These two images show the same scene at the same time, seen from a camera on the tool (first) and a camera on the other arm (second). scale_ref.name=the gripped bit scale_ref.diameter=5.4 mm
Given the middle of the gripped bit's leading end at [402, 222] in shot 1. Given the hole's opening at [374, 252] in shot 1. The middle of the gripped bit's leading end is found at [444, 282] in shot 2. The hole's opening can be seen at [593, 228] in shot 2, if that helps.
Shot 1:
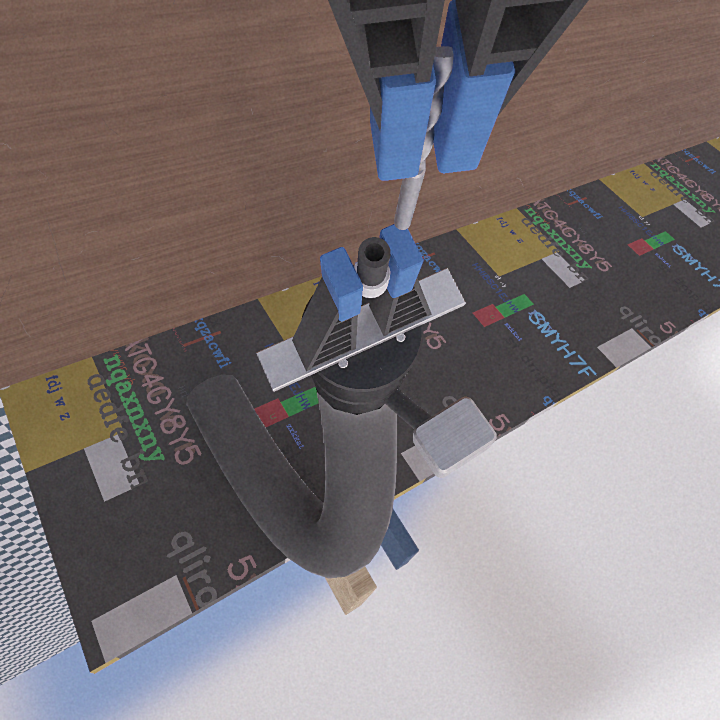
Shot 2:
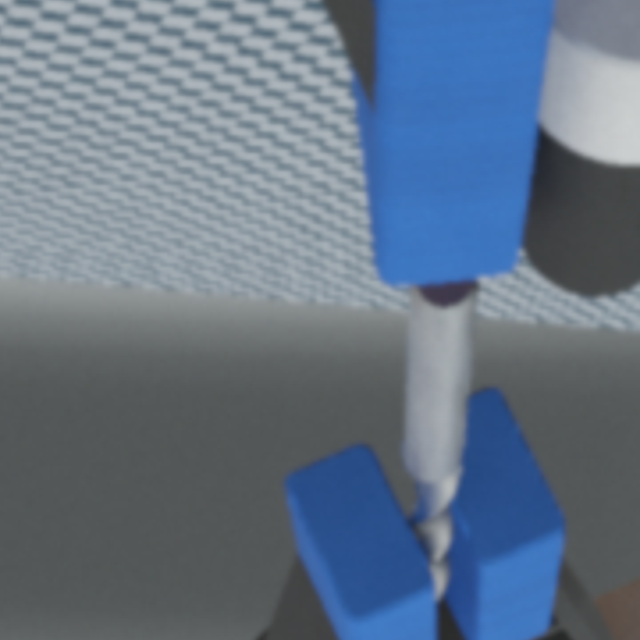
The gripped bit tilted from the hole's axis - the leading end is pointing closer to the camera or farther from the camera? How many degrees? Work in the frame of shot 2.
0.0°
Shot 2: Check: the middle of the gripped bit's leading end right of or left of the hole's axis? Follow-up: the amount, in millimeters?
10.3 mm left
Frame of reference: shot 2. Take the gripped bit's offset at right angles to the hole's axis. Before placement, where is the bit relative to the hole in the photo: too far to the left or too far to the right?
It's too far to the left.
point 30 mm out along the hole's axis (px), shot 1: [380, 211]
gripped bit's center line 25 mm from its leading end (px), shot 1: [411, 182]
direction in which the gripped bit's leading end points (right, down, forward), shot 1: [-0.03, 0.18, 0.98]
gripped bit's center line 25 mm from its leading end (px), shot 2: [435, 422]
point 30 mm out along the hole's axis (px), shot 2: [555, 410]
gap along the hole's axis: 9.6 mm
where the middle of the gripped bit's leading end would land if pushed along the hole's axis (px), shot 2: [449, 215]
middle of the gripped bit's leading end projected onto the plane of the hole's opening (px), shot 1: [399, 235]
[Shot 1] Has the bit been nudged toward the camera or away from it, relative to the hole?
Away from it
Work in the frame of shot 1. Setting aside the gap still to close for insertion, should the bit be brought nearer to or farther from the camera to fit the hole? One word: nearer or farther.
nearer
